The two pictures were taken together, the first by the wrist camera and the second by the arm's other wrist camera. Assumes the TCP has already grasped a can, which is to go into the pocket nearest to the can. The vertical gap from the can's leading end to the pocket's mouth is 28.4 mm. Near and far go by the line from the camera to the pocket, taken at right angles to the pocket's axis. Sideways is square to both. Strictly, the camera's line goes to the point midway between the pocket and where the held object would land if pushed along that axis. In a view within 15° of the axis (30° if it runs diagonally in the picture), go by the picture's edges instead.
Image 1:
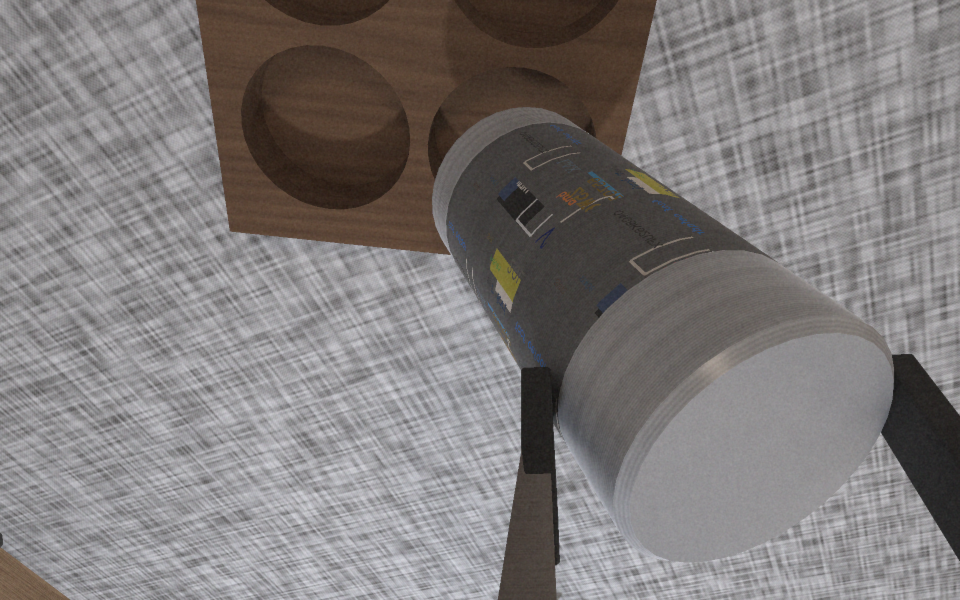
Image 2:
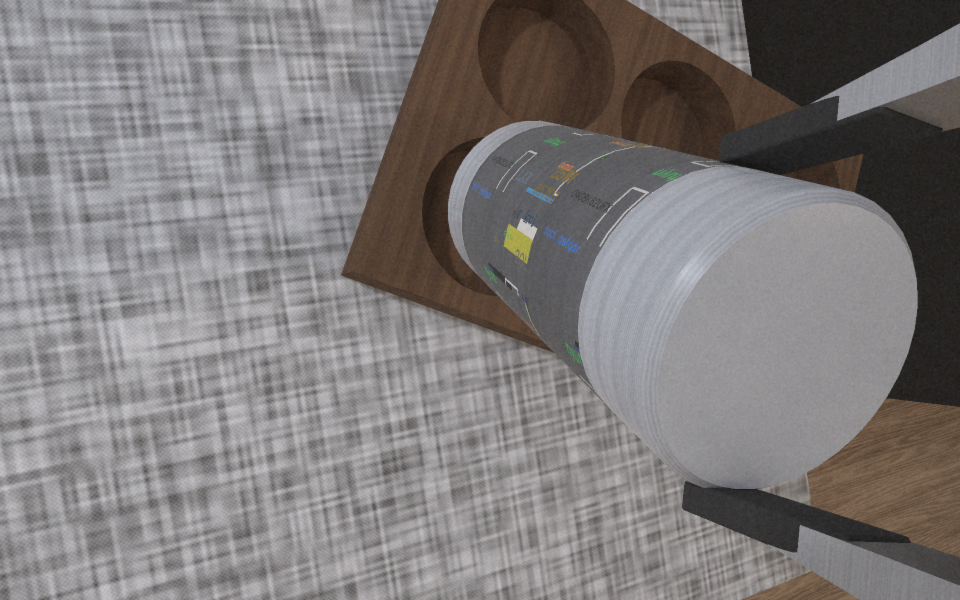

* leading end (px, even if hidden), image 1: x=514, y=192
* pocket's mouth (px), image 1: x=511, y=153
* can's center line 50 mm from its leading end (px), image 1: x=581, y=263
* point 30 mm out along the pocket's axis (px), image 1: x=510, y=189
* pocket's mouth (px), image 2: x=498, y=216
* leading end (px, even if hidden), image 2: x=526, y=206
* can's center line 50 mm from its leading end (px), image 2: x=595, y=244
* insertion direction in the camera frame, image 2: [-0.37, 0.03, 0.93]
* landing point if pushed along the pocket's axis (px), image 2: x=494, y=218
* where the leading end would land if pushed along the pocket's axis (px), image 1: x=515, y=158
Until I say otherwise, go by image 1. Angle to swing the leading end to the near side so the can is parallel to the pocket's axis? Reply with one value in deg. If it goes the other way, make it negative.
3
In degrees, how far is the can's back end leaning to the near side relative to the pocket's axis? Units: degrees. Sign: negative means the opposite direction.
3
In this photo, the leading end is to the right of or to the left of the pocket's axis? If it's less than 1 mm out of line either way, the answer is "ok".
right
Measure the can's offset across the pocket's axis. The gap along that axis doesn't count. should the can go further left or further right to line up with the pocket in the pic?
further left
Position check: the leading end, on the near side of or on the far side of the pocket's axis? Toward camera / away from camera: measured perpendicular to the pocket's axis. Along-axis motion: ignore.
far side
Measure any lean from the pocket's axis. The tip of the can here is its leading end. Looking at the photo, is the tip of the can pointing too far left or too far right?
It's pointing too far left.
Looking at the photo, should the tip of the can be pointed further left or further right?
It should be pointed further right.
